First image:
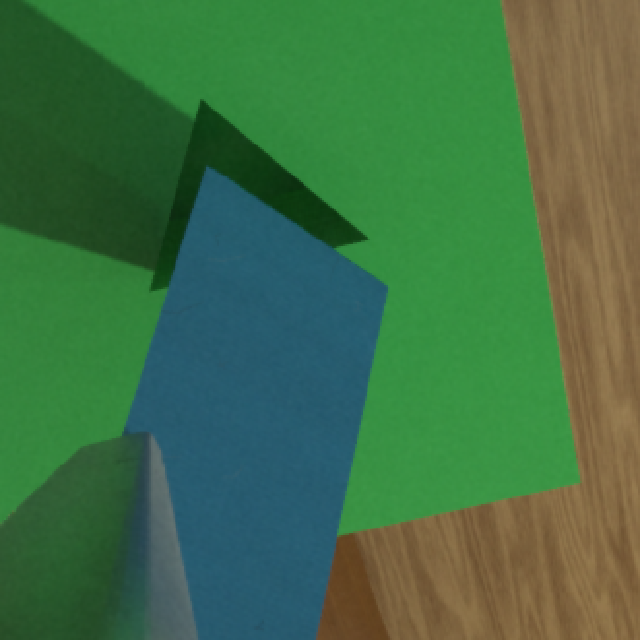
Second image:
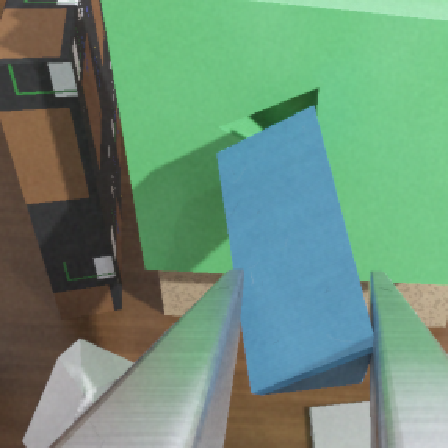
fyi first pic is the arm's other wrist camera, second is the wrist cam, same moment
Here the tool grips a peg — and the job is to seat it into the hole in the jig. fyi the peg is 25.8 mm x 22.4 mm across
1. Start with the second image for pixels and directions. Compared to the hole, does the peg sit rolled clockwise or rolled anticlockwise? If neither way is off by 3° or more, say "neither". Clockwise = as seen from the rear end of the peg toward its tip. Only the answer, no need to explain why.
Anticlockwise
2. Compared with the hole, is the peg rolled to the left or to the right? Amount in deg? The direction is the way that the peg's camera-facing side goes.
4° left
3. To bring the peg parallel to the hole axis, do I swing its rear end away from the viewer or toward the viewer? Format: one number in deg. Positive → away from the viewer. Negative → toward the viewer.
-18
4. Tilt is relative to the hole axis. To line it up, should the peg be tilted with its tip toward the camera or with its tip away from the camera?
Tilt it 18° with its tip away from the camera.
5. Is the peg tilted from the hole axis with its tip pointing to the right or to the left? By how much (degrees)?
18° left
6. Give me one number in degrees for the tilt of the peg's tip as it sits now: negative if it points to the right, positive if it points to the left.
+18°
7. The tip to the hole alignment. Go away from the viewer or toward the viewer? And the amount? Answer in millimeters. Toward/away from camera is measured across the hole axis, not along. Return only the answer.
2.1 mm away
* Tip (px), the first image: [260, 244]
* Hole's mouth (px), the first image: [240, 213]
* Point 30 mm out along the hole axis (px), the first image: [247, 392]
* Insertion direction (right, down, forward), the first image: [-0.09, -0.62, 0.78]
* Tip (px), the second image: [281, 140]
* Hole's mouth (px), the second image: [283, 132]
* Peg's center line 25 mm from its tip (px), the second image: [301, 234]
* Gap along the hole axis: 6.7 mm
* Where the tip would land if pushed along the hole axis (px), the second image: [283, 125]
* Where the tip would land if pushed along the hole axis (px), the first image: [258, 209]
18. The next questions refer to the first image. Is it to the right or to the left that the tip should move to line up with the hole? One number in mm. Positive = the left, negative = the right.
2.0
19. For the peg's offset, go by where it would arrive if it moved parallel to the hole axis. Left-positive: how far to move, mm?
2.0 mm
